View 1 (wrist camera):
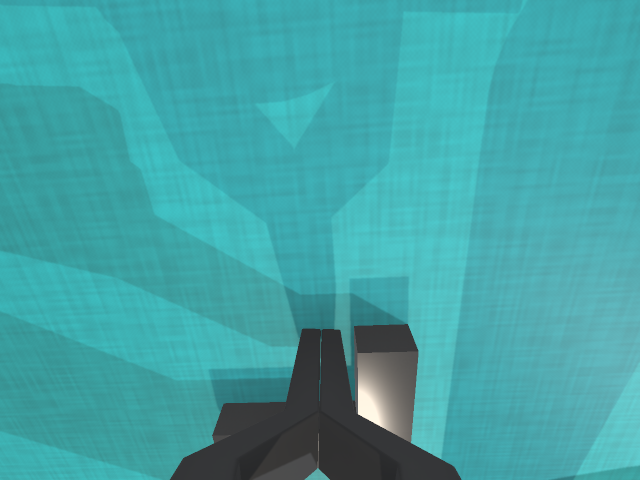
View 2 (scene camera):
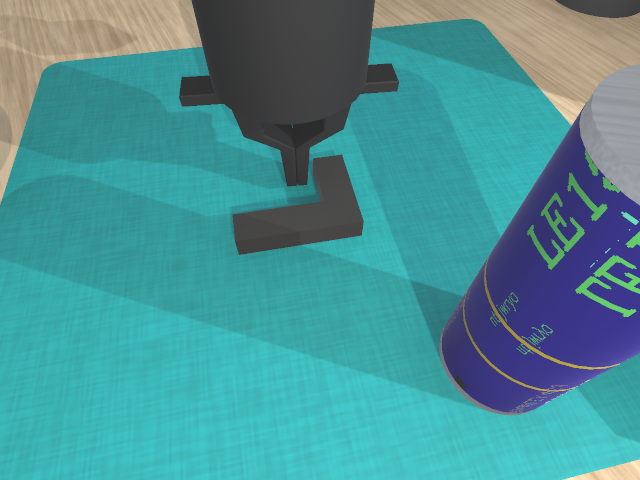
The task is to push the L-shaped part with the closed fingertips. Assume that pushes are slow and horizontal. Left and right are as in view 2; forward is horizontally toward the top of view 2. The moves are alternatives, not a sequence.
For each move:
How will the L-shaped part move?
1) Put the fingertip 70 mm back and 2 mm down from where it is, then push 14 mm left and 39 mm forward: It slides, and turns clockwise by about 40° (seen from above).
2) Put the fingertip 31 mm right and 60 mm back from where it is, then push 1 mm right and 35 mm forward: It slides, and turns counterclockwise by about 35° (seen from above).
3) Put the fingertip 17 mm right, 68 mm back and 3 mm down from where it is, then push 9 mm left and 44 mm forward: It slides along with almost no turn.
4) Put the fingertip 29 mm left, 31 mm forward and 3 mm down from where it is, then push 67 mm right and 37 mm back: It slides, and turns clockwise by about 45° (seen from above).
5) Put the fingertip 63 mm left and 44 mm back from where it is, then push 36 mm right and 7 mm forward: It slides along with almost no turn.
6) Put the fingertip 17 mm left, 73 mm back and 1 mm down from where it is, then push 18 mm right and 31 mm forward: It slides, and turns clockwise by about 10° (seen from above).
